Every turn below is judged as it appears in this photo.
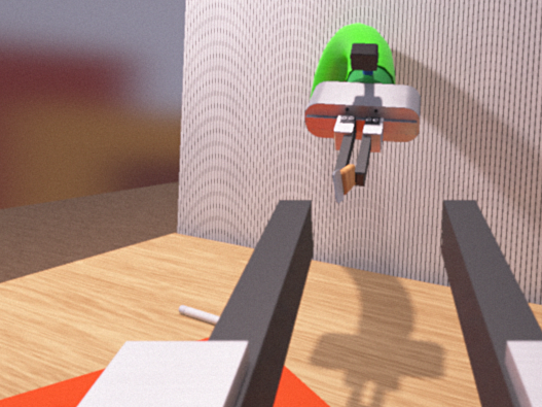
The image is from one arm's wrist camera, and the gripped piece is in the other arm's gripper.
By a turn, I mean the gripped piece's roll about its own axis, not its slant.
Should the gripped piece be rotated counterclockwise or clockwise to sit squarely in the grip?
Clockwise
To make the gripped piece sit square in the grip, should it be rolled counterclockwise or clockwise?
Clockwise
